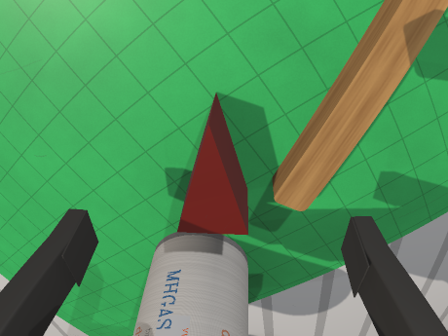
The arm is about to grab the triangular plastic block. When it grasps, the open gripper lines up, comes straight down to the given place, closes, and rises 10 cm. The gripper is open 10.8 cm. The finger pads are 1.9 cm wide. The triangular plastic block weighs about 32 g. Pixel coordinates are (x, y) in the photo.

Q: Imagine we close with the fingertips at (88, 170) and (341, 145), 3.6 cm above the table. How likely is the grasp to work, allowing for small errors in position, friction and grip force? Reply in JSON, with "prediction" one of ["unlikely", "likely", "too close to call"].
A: {"prediction": "too close to call"}
